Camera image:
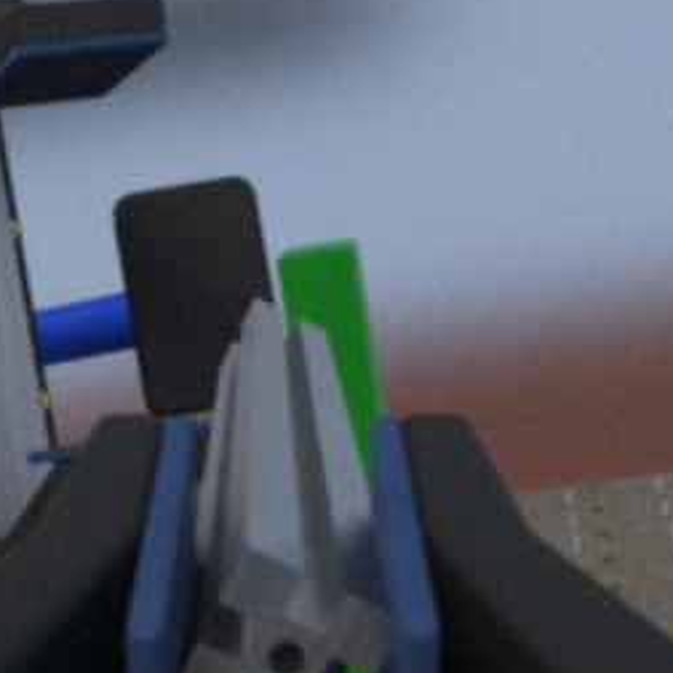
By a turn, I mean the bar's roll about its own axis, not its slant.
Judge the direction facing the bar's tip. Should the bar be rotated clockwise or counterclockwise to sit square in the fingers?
Clockwise

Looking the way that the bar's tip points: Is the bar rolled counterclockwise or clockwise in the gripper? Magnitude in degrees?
Clockwise, 26°

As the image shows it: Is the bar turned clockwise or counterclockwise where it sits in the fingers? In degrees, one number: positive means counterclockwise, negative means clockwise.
-26
